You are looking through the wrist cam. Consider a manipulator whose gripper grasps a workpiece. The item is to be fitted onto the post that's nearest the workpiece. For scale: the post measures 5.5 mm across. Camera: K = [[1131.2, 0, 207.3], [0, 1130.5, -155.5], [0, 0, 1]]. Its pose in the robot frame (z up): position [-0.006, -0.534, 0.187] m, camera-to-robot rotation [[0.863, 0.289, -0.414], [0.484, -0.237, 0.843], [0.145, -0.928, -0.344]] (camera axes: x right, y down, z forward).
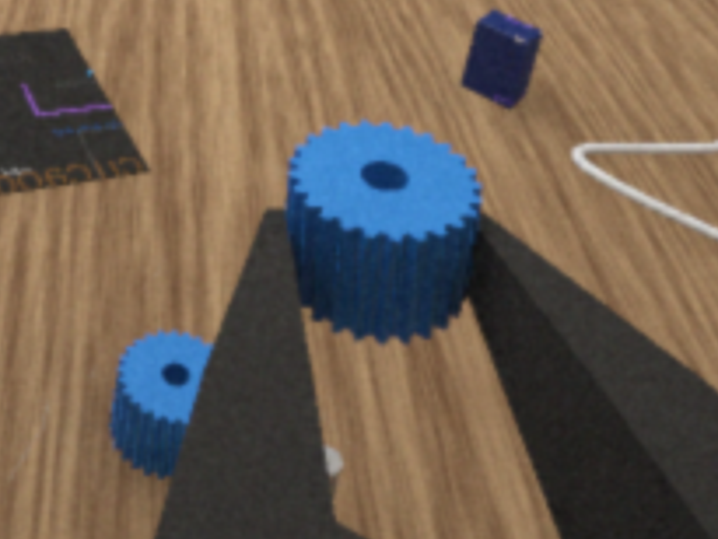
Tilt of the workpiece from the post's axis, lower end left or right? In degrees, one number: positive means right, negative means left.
6

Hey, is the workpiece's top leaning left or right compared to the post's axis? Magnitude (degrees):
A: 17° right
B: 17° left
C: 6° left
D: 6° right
C

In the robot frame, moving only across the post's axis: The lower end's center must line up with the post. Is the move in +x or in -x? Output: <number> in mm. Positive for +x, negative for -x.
0

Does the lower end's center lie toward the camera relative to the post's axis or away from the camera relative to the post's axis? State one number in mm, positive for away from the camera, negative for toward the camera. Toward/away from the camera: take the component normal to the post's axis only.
-1

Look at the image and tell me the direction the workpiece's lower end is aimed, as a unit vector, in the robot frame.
[0.09, 0.05, -1.00]

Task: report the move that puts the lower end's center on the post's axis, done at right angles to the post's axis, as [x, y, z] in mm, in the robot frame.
[-0.4, 0.7, 0.0]

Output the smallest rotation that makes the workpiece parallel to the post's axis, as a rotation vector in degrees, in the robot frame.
[-3, 5, 0]

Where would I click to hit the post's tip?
[325, 459]

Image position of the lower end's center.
[372, 275]

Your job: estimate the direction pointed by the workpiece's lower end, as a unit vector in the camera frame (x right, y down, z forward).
[-0.05, 0.94, 0.35]

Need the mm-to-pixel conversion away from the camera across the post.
5.0

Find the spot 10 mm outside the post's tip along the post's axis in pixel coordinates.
[337, 413]

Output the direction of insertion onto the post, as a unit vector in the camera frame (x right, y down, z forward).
[-0.14, 0.93, 0.34]

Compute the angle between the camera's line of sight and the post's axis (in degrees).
43°

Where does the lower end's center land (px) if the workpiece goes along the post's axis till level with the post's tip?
[326, 464]
